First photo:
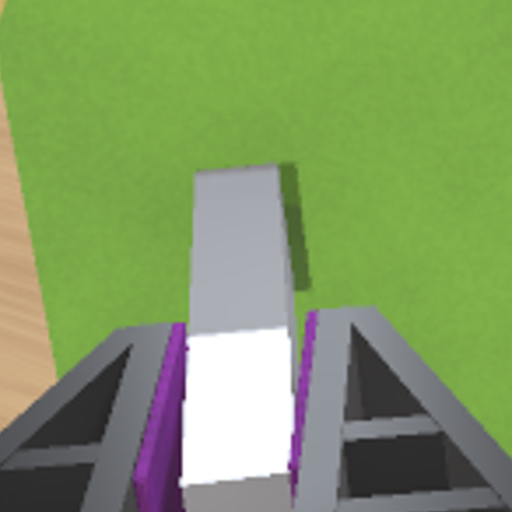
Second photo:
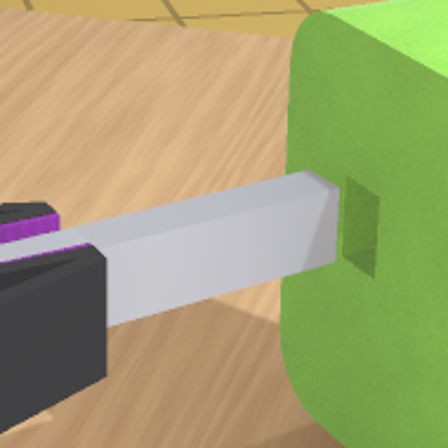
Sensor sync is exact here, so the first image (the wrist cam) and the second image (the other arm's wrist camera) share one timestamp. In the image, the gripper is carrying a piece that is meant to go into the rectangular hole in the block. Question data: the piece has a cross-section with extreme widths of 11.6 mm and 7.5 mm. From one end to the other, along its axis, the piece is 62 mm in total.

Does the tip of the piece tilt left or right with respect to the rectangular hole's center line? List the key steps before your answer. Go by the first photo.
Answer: Tip at (244, 226)
50 mm back along its center line: (249, 472)
If it were straight, that would be at (189, 486)
The difference has a component of 55.5 px right
At about 14.2 px/mm, that's 55.5 / 14.2 = 3.9 mm
Its rear end leans asin(3.9 / 50) = 4° that way, so its tip points left
Final answer: Left

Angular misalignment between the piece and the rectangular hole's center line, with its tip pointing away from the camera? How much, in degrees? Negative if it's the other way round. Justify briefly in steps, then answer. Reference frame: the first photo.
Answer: Tip at (244, 226)
50 mm back along its center line: (249, 472)
If it were straight, that would be at (189, 486)
The difference has a component of 23.8 px closer to the camera
At about 12.33 px/mm, that's 23.8 / 12.33 = 1.9 mm
Its rear end leans asin(1.9 / 50) = 2° that way, so its tip points farther from the camera
Final answer: 2

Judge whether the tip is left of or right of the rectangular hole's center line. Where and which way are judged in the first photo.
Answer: Left

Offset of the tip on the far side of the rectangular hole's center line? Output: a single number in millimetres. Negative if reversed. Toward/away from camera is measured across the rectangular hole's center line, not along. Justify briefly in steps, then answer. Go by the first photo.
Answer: The first photo: tip at (244, 226), rectangular hole at (255, 231)
The second photo: tip at (321, 215), rectangular hole at (359, 227)
Let g be the gap along the axis, d the offset away from the first photo's camera, and s the offset to the right in the first photo
s ≈ -1.1 mm
In the first photo it looks -0.3 mm out along the axis: 0.38 g + 0.92 d + 0.01 s = -0.3
In the second photo it looks 4.9 mm out along the axis: 0.86 g + 0.37 d - 0.34 s = 4.9
Solving: g = 6.6 mm, d = -3.0 mm
Final answer: -3.0

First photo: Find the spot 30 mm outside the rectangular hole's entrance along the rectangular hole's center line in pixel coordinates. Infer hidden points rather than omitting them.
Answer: (229, 366)

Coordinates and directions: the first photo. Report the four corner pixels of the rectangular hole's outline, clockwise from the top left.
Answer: (198, 171), (294, 163), (311, 290), (217, 298)

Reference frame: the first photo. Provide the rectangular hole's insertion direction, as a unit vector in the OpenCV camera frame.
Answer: [-0.05, -0.42, 0.90]

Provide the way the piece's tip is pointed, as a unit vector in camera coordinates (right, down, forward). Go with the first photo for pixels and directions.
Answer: [-0.14, -0.40, 0.90]

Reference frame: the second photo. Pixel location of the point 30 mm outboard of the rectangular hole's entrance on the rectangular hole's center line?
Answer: (174, 270)

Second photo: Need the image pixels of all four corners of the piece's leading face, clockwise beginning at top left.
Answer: (308, 169), (339, 187), (335, 262), (304, 242)

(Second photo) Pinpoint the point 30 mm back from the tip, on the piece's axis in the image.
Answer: (140, 263)

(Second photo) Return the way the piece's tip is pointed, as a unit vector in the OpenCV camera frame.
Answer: [0.76, -0.15, 0.63]

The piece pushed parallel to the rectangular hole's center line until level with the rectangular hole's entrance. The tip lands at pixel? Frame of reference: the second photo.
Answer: (360, 207)

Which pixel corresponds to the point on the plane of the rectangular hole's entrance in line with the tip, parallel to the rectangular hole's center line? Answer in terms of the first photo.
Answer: (250, 200)

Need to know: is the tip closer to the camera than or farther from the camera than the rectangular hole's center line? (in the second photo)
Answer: Closer

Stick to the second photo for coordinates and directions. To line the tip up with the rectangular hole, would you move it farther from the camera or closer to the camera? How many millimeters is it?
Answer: Farther, 1.5 mm
